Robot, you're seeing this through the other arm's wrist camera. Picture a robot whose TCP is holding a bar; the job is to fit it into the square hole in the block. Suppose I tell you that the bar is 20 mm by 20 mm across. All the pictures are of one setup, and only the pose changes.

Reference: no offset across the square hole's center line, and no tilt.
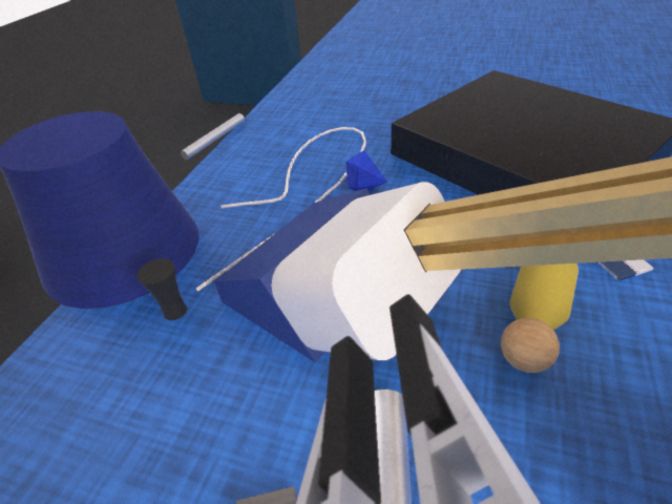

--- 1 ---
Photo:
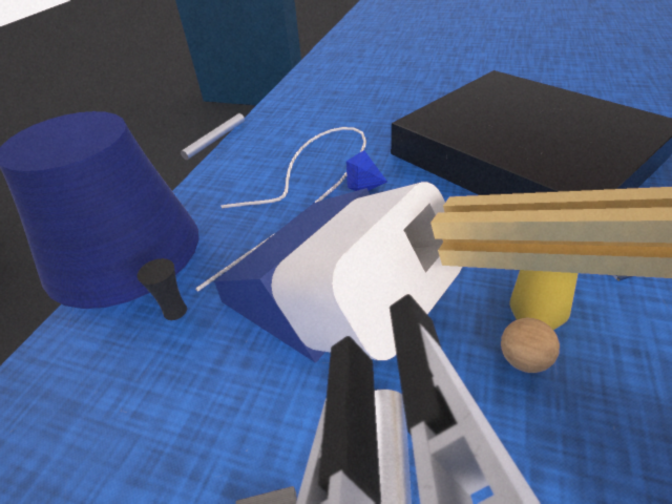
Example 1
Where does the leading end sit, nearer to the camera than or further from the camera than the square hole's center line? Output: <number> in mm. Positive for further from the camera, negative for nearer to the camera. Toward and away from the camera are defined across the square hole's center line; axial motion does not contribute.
1

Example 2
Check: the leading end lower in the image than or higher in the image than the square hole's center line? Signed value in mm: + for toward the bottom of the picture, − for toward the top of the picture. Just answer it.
-2

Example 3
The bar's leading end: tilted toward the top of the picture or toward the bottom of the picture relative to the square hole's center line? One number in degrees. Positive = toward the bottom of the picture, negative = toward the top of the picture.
-7

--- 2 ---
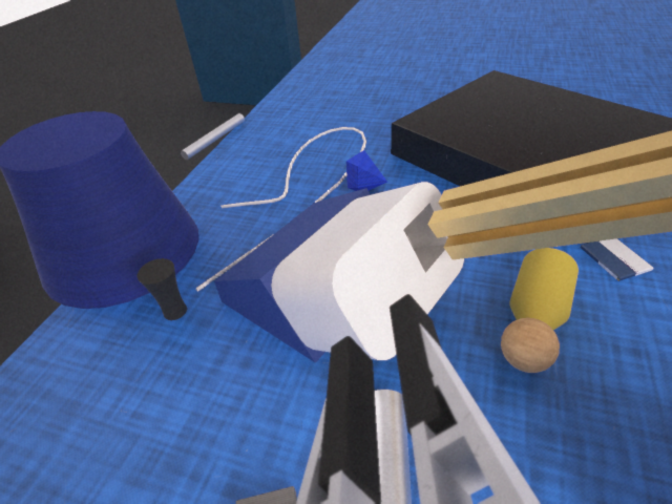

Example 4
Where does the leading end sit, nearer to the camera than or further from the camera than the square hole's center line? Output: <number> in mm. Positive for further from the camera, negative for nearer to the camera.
3

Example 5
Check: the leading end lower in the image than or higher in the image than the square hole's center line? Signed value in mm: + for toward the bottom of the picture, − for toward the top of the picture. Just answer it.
-4

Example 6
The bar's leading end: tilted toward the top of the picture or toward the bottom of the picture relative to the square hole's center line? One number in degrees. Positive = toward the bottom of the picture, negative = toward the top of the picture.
3

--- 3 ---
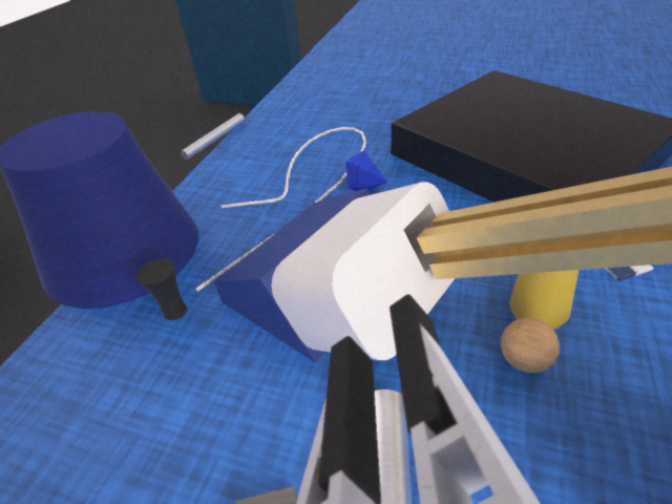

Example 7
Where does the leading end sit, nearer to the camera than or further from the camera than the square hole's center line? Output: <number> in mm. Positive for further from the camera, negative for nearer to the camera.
3

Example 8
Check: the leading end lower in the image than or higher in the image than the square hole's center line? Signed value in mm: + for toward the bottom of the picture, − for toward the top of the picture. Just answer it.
4

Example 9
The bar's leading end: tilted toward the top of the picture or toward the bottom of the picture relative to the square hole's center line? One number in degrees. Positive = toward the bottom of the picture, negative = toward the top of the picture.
1

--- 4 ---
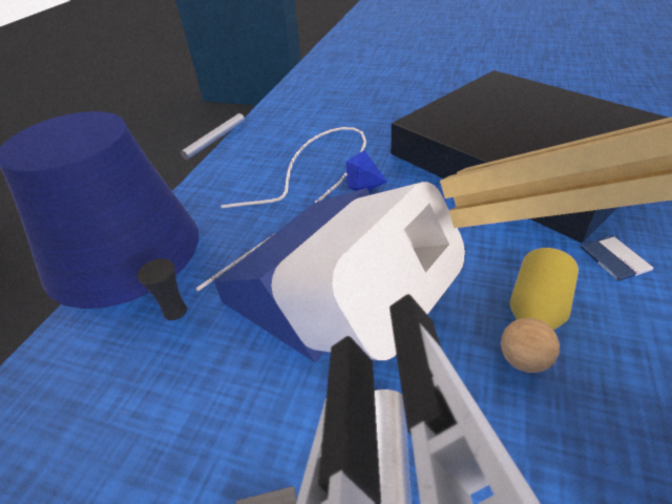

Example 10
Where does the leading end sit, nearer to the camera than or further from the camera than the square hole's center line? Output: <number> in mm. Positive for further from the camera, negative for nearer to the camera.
12

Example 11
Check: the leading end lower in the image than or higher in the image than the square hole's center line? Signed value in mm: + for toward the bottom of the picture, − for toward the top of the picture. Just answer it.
-14

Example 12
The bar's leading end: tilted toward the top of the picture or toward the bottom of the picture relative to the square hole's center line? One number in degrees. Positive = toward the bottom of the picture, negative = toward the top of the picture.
0

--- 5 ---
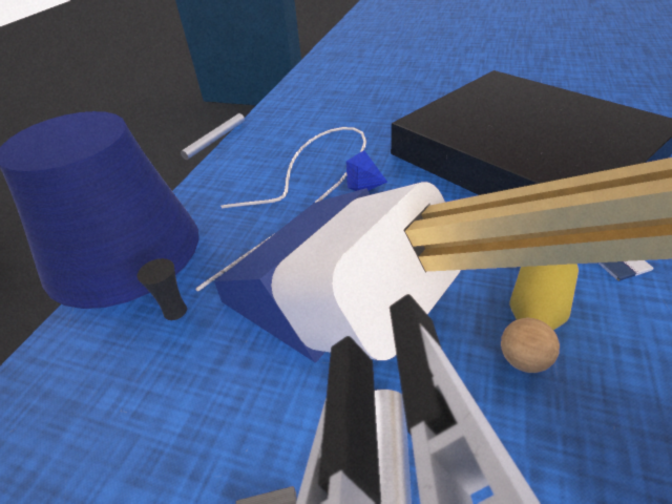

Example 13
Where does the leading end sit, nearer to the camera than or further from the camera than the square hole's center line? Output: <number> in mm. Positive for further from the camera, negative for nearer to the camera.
0

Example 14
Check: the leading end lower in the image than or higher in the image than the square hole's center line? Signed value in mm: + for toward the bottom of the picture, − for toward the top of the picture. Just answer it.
0

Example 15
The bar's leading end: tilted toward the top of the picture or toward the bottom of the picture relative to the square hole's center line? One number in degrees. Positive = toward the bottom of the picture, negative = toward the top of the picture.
0

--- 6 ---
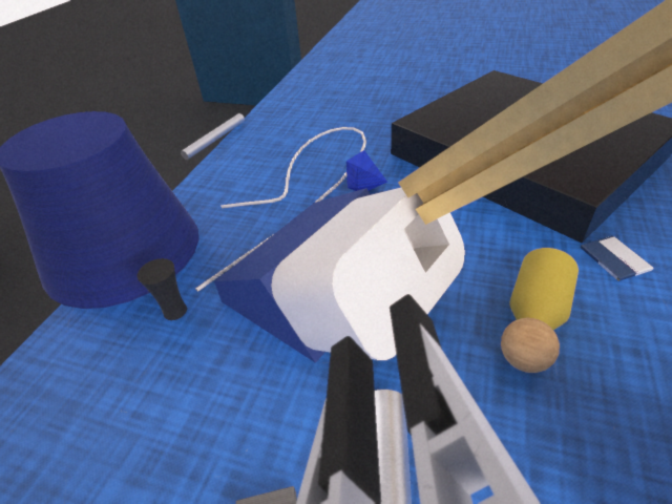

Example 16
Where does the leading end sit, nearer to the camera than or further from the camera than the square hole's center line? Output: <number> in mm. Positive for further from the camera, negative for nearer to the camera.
0

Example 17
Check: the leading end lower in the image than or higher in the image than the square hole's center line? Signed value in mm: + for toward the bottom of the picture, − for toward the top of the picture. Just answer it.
-18

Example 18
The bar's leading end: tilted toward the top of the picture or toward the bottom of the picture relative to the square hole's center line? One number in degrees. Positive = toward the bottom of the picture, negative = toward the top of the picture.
13

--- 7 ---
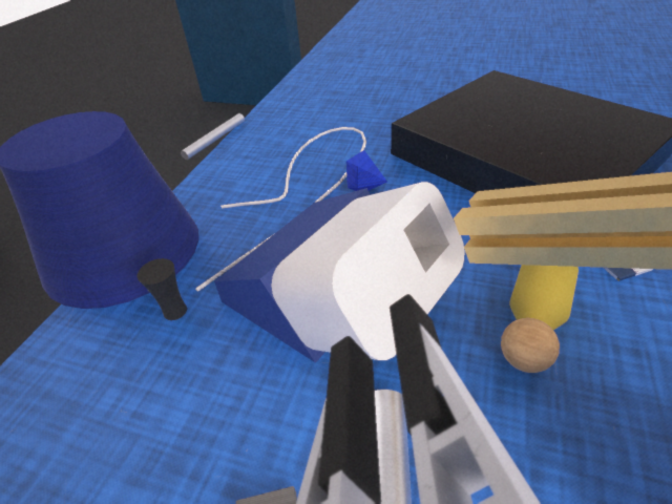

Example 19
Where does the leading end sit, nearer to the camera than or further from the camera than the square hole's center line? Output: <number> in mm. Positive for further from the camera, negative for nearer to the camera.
3

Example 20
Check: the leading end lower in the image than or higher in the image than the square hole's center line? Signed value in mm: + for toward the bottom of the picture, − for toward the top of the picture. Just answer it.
-2

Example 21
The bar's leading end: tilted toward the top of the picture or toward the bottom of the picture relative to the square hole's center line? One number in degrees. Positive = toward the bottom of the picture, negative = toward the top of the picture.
-5
